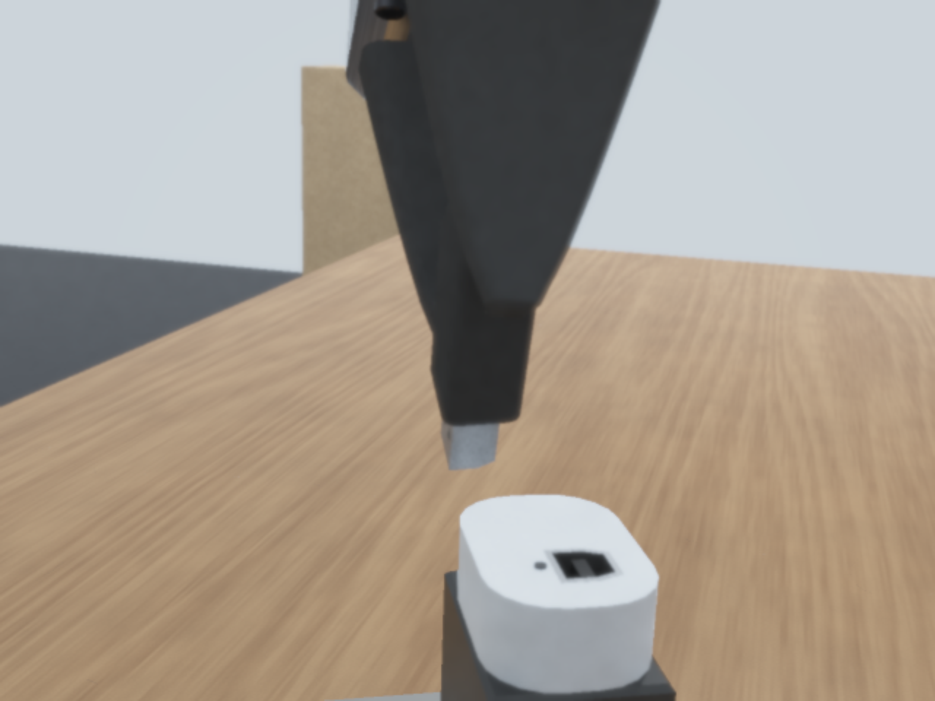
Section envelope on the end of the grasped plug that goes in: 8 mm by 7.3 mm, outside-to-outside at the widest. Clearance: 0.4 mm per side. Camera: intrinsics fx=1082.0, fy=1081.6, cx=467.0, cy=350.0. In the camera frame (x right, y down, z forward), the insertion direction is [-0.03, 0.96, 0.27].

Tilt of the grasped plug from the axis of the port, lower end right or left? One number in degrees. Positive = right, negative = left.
-4.4
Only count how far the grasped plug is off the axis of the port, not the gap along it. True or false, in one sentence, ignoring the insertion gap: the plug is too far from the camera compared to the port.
True, it is too far from the camera.
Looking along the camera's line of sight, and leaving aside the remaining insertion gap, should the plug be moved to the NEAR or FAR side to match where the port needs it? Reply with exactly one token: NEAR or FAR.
NEAR
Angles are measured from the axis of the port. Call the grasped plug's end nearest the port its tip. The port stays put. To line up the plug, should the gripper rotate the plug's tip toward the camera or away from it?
Rotate the tip 24.6° toward the camera.
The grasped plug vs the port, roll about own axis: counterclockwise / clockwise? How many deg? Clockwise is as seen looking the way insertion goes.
1.4° counterclockwise
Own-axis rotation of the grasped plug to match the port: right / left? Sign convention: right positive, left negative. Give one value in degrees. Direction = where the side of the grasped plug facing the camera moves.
-1.4
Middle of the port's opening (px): (584, 564)
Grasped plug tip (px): (468, 450)
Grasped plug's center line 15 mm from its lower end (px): (475, 378)
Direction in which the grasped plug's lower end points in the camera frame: [-0.07, 0.76, 0.65]
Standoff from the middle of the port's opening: 15 mm
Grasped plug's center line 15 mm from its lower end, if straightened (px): (471, 357)
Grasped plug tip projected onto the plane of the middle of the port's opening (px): (465, 538)
